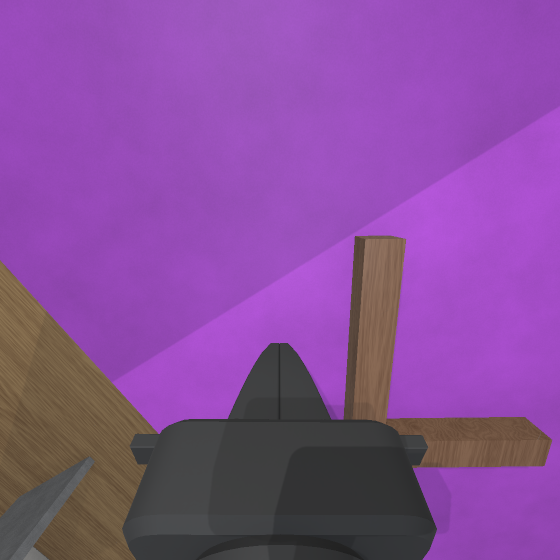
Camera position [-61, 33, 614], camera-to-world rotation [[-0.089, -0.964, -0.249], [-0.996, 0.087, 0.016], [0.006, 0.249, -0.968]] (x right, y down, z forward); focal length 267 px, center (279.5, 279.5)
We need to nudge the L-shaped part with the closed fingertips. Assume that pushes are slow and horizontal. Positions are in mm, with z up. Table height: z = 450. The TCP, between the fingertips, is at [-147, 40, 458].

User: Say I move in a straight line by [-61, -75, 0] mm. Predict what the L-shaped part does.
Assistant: It slides, and turns counterclockwise by about 10° (seen from above).

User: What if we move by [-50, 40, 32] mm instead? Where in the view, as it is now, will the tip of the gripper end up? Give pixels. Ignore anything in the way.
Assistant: [217, 459]

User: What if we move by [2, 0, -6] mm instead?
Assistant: [279, 341]

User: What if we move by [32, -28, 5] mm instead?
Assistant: [321, 299]

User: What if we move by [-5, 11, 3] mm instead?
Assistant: [262, 357]
